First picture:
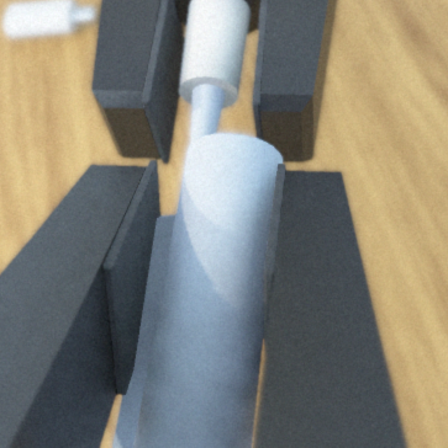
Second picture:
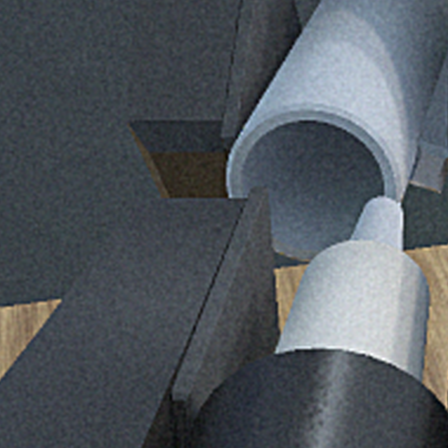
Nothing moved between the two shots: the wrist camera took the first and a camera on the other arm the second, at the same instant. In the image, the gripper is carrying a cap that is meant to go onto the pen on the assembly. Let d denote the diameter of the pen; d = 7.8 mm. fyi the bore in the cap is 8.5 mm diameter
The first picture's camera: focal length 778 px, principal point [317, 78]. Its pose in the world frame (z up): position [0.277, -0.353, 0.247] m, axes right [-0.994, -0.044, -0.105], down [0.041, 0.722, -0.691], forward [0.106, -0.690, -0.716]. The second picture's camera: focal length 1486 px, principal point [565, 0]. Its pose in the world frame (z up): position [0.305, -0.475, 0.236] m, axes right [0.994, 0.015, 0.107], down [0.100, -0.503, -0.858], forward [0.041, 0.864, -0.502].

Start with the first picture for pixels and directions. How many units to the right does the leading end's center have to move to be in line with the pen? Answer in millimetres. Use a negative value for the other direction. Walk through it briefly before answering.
Leading end at [235, 154], pen at [200, 157]
Gap along the axis ≈ 0.5 mm
Pushed straight on, it lands at [236, 150]
Its miss has a component of 34.6 px to the right
Scale that way ≈ 9.1 px/mm
Offset = 34.6 / 9.1 = 3.8 mm
=> -3.8
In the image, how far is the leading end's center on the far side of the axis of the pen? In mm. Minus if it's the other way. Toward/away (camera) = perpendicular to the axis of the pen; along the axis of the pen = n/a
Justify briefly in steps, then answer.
The first picture: leading end at [235, 154], pen at [200, 157]
The second picture: leading end at [312, 186], pen at [383, 214]
Let g be the gap along the axis, d the offset away from the first picture's camera, and s the offset to the right in the first picture
s ≈ 3.8 mm
In the first picture it looks -0.7 mm out along the axis: 0.87 g + 0.49 d - 0.01 s = -0.7
In the second picture it looks 0.8 mm out along the axis: 0.52 g - 0.79 d - 0.33 s = 0.8
Solving: g = 0.5 mm, d = -2.3 mm
=> -2.3
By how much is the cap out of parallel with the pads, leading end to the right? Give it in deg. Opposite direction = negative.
+3
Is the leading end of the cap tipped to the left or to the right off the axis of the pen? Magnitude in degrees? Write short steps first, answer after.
Leading end at [235, 154]
20 mm back along its center line: [208, 340]
If it were straight, that would be at [216, 338]
The difference has a component of 7.1 px to the left
At about 10.58 px/mm, that's 7.1 / 10.58 = 0.7 mm
Its back end leans asin(0.7 / 20) = 2° that way, so its leading end points to the right
=> Right, 2 deg
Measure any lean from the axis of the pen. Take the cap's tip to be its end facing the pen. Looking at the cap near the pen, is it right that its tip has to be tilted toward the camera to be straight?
No
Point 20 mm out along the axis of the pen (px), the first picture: [176, 336]
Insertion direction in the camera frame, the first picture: [0.03, -0.81, 0.58]
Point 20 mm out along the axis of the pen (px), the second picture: [414, 70]
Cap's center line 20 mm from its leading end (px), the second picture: [369, 62]
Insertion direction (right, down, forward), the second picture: [0.00, 0.38, -0.93]
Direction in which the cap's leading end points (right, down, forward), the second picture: [-0.04, 0.33, -0.94]
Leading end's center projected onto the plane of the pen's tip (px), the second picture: [311, 190]
